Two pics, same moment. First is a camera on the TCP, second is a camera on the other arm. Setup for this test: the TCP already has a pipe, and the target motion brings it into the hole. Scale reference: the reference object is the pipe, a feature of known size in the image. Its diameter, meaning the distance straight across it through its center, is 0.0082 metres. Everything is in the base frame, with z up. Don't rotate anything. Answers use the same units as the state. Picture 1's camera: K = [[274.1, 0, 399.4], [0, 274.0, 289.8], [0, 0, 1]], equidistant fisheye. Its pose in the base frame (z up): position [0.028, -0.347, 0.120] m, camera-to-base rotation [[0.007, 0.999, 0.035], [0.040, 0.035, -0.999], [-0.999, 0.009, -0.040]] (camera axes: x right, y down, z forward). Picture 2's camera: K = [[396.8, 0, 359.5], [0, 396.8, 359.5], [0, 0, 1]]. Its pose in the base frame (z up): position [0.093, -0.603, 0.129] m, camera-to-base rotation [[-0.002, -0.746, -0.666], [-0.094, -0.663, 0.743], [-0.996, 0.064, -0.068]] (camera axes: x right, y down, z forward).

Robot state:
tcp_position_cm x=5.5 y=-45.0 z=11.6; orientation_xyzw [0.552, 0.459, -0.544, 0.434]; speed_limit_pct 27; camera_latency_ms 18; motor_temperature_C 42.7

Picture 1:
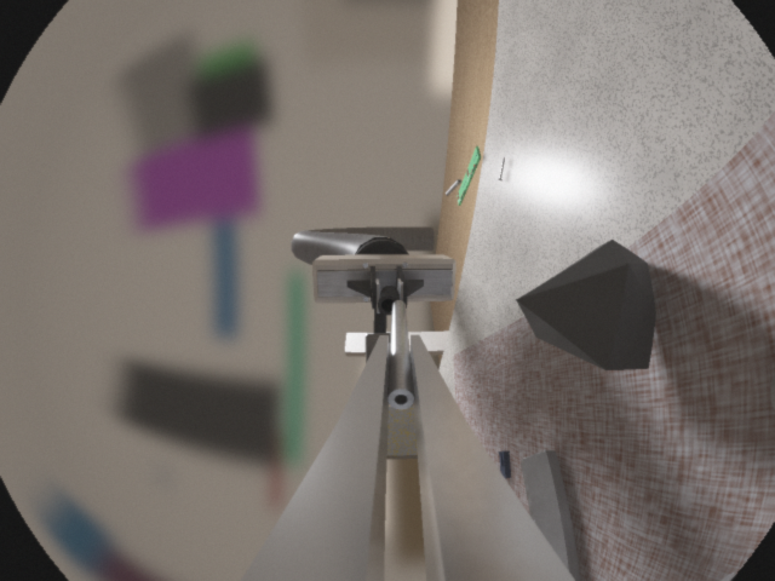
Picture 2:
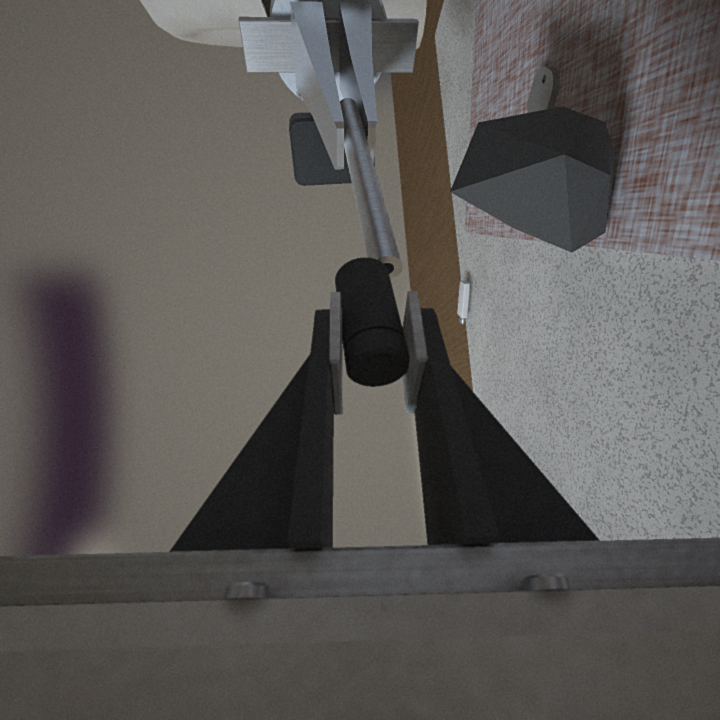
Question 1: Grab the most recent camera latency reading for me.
18 ms

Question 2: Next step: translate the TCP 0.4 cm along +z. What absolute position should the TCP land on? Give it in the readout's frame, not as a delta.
x=5.5 y=-45.0 z=12.0
